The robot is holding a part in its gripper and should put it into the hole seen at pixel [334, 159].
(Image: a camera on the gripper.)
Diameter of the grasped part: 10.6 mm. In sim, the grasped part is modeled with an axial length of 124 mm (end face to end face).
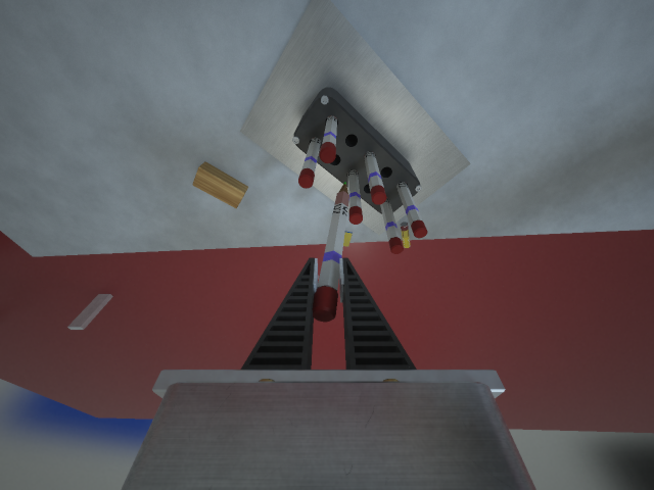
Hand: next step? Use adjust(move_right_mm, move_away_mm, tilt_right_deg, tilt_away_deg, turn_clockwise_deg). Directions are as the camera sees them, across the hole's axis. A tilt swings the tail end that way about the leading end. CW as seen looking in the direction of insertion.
adjust(-9.8, 2.5, 5, 1, 0)
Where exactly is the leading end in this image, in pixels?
[345, 182]
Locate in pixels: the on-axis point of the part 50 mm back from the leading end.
[339, 216]
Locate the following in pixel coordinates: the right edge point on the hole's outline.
[340, 160]
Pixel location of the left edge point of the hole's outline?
[328, 159]
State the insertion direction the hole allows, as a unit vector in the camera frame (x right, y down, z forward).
[0.04, -0.65, 0.76]
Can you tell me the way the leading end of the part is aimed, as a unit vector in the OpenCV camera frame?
[0.13, -0.64, 0.76]
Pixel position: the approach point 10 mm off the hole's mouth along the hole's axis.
[334, 164]
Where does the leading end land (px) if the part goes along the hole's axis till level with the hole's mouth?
[344, 157]
